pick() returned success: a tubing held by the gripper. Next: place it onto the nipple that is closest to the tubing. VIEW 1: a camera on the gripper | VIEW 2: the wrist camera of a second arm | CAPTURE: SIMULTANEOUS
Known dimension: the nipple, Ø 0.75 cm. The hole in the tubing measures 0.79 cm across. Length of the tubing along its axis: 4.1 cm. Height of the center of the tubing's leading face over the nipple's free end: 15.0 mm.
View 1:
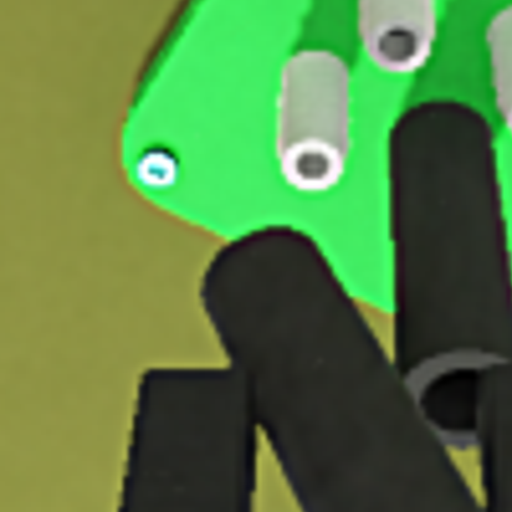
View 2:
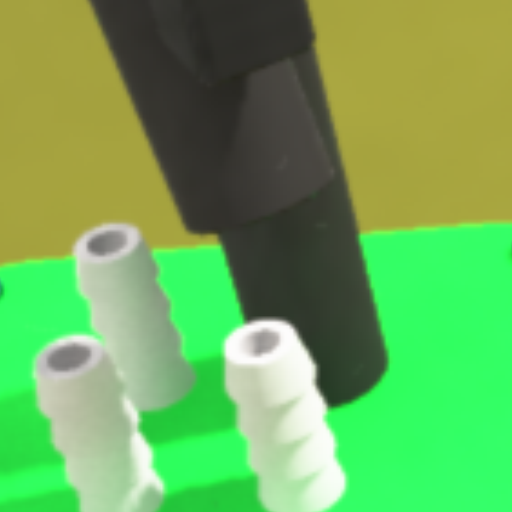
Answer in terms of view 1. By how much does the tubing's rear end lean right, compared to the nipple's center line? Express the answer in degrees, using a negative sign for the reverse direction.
21
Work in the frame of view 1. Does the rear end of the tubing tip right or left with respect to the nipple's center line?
right
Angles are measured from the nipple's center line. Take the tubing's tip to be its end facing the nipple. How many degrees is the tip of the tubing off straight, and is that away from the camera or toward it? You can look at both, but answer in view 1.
3°, away from the camera
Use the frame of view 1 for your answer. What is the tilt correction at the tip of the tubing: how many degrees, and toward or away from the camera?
3° toward the camera
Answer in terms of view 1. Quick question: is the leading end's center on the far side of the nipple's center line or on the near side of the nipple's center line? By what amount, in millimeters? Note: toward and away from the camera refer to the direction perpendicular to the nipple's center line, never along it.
2.4 mm to the far side
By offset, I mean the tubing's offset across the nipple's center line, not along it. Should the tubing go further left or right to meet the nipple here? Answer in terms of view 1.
right
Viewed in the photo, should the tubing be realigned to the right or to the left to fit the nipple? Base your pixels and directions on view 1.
Right
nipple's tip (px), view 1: (312, 165)
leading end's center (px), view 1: (262, 278)
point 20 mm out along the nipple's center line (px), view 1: (307, 295)
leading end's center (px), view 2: (261, 204)
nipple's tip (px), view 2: (259, 342)
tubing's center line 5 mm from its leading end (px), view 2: (236, 142)
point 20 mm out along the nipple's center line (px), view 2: (198, 133)
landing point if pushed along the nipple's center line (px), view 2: (304, 358)
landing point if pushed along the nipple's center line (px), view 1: (269, 182)
